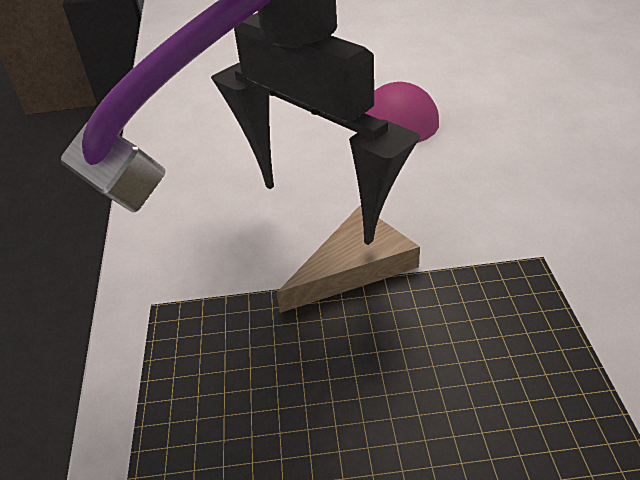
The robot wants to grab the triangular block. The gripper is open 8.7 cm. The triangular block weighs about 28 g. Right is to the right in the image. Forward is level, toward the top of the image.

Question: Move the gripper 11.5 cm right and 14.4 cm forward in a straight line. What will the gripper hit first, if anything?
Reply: The dome
